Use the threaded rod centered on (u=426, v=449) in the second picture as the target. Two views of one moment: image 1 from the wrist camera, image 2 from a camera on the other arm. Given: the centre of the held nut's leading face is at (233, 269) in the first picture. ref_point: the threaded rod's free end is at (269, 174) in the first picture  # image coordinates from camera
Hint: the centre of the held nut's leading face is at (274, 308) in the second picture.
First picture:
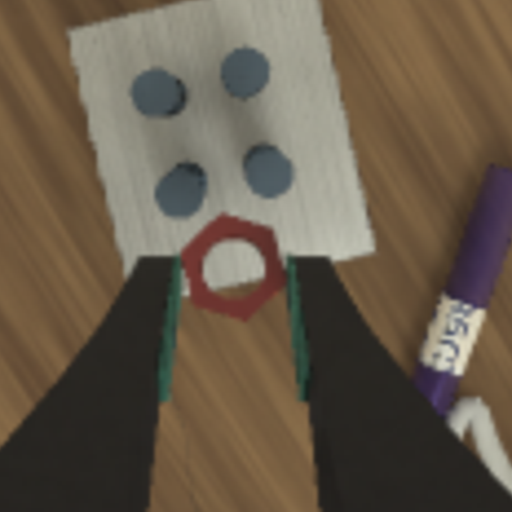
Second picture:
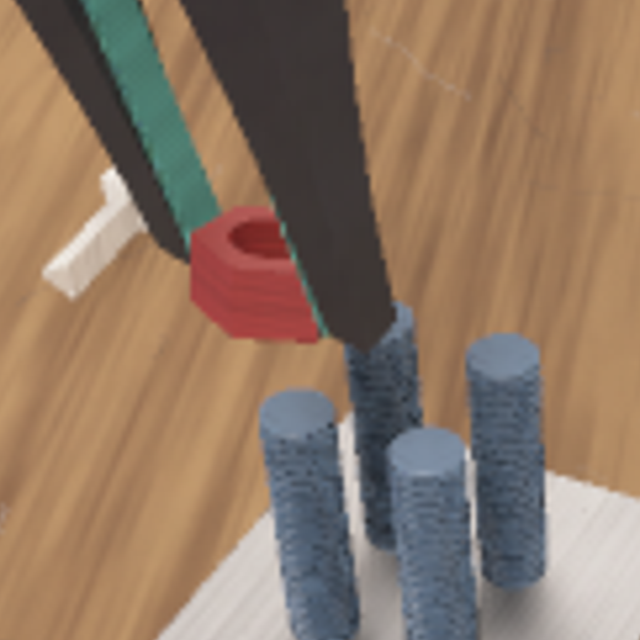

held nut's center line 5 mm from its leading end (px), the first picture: (233, 267)
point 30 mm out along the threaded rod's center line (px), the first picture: (275, 185)
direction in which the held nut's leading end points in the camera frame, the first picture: [0.01, 0.15, 0.99]
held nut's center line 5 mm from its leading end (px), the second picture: (276, 268)
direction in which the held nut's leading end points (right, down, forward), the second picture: [-0.13, 0.82, 0.56]
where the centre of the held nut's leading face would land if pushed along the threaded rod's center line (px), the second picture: (300, 490)
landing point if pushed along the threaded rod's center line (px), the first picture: (233, 248)
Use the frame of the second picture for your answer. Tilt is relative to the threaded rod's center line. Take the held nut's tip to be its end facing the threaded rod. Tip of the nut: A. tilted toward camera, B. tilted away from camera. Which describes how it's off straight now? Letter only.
A
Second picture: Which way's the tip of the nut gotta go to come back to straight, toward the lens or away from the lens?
Away
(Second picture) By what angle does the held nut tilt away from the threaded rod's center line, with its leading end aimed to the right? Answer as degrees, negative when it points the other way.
-9
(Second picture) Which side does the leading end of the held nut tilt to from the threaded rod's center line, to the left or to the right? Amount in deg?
left, 9°
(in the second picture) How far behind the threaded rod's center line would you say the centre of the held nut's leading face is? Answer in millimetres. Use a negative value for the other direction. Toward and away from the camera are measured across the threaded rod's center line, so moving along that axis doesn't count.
-5.1
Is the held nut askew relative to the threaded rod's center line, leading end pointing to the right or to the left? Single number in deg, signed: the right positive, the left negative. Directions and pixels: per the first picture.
0
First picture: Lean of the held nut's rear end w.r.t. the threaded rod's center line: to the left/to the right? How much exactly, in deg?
0°
